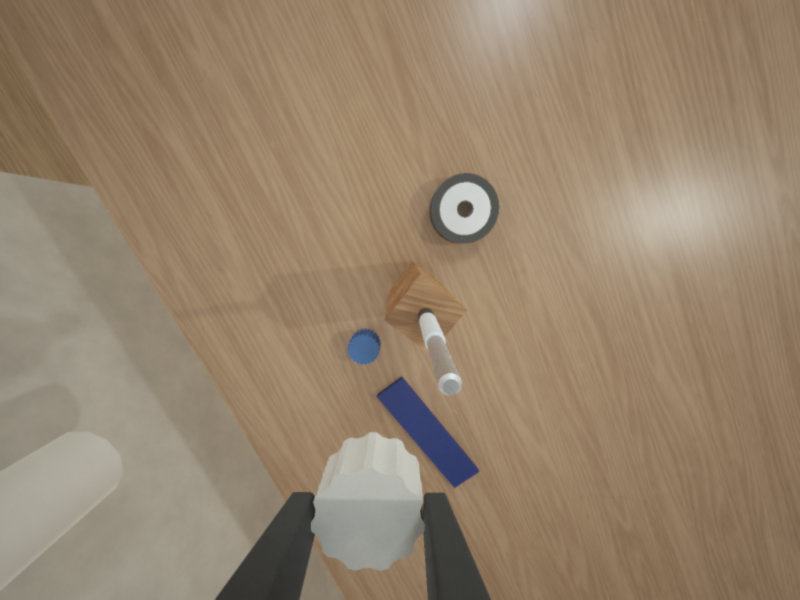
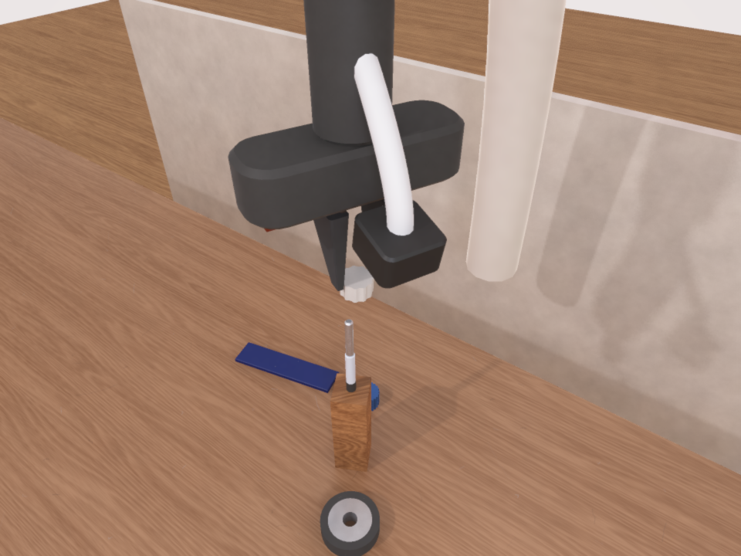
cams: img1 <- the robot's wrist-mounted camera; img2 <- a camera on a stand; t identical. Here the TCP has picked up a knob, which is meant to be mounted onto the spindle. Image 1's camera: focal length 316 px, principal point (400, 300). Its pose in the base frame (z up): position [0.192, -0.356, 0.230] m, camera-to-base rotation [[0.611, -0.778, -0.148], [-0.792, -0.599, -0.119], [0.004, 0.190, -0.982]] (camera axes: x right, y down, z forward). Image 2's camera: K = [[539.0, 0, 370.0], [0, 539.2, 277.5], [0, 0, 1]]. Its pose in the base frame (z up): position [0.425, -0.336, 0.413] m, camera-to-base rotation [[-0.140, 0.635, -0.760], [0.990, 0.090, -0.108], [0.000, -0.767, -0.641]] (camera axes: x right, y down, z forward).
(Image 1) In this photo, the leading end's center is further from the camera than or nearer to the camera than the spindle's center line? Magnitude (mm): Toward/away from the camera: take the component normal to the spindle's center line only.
Further, 22.6 mm

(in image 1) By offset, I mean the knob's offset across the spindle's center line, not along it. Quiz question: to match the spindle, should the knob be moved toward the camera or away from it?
Toward it

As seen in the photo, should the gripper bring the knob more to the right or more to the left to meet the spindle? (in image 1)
It should bring it more to the right.

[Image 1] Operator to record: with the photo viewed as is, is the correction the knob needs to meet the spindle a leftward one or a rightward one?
Rightward

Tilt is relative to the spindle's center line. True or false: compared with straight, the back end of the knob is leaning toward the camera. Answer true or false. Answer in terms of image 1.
true
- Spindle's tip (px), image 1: (450, 386)
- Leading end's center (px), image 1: (373, 477)
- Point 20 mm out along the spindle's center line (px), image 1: (469, 439)
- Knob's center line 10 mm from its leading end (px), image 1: (369, 509)
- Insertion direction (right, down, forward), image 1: [0.00, -0.19, 0.98]
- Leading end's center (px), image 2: (356, 290)
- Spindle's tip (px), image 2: (348, 321)
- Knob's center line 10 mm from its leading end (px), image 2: (356, 280)
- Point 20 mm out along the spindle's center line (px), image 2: (347, 298)
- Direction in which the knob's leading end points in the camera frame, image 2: [-0.03, 0.73, 0.68]
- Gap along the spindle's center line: 0.9 mm
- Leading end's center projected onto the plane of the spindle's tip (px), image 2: (356, 291)
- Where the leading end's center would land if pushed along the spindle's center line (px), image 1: (373, 475)
